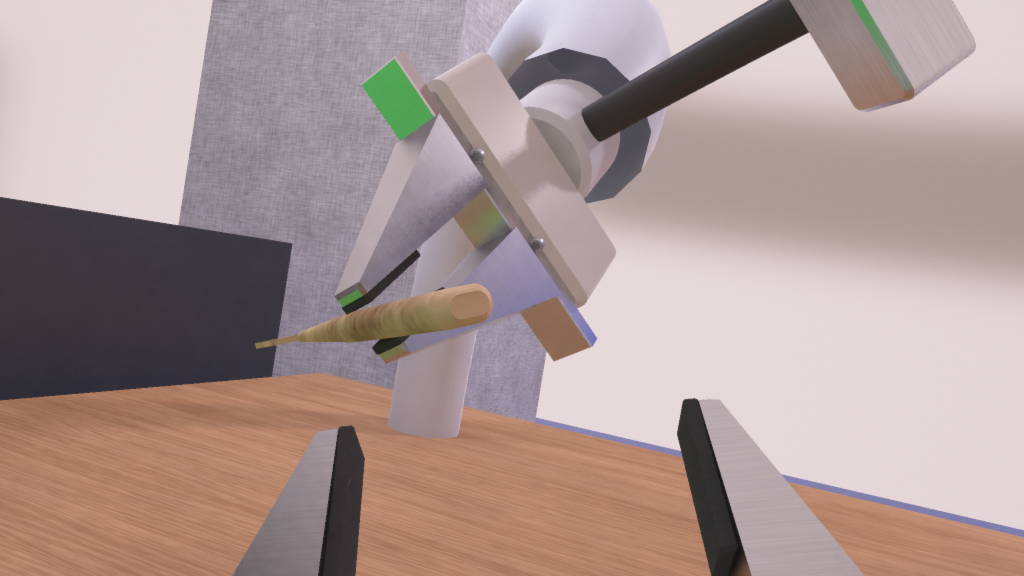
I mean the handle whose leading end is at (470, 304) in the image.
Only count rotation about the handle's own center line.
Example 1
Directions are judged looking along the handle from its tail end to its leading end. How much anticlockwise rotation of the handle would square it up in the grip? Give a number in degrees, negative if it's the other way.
-26
